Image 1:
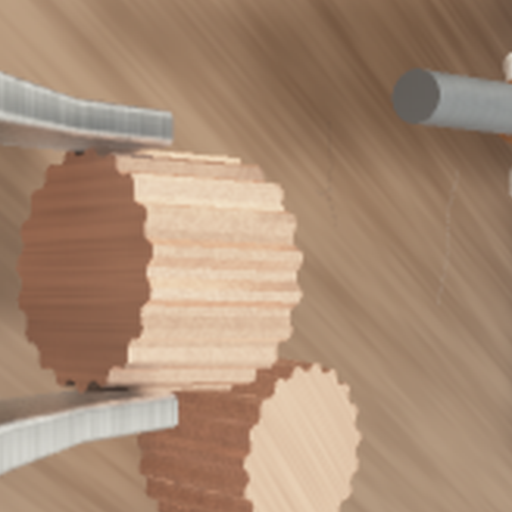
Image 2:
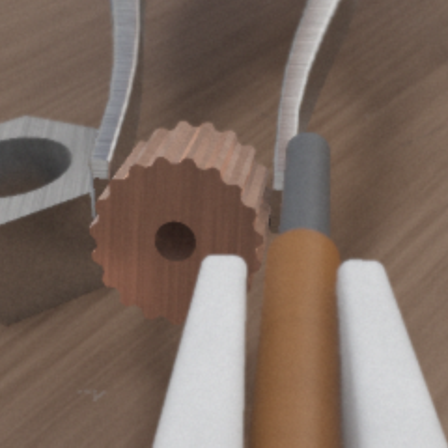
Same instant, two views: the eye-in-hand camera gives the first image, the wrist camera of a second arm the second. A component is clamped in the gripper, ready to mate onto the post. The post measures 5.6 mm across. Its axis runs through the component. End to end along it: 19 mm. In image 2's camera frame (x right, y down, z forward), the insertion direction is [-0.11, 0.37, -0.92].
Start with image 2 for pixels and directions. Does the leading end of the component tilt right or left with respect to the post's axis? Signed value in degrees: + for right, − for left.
-4

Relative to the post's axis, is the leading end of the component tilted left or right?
left

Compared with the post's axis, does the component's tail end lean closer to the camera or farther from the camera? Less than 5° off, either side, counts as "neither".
farther

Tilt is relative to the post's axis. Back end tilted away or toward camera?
away

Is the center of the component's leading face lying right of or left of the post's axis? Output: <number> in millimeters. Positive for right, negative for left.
-15.7

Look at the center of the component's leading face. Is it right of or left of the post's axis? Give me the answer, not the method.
left

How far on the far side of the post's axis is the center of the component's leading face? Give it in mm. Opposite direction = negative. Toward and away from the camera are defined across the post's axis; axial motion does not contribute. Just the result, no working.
21.6

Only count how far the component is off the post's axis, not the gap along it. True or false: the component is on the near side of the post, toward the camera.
False

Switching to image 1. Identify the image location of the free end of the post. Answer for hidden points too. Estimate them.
(415, 96)

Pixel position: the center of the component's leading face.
(225, 273)

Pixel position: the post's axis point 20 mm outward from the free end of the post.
(301, 80)

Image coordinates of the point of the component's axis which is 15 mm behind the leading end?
(110, 269)

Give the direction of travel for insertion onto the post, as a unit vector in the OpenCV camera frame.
[0.65, -0.01, 0.76]

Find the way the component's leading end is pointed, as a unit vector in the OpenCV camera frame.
[0.81, 0.03, 0.59]

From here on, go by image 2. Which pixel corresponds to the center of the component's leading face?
(175, 241)

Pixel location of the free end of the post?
(308, 151)

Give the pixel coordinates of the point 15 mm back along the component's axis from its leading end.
(192, 205)

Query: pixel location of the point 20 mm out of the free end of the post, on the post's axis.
(311, 80)

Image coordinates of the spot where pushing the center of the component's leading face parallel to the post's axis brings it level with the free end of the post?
(168, 270)

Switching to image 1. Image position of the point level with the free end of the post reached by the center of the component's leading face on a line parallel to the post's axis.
(263, 272)

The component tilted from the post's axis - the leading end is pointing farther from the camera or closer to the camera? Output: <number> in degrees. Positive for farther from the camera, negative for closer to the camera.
-13

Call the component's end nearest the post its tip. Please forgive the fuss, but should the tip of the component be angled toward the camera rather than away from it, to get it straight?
No
